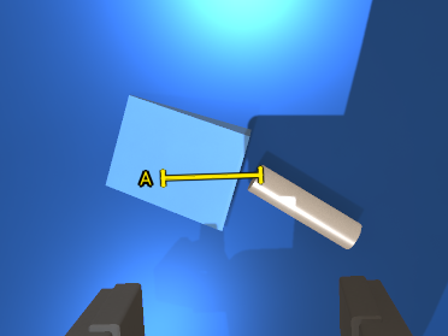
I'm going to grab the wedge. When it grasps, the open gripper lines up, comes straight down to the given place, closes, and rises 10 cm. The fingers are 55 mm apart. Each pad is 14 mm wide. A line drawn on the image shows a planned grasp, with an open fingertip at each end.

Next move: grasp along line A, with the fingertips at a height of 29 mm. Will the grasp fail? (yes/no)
yes
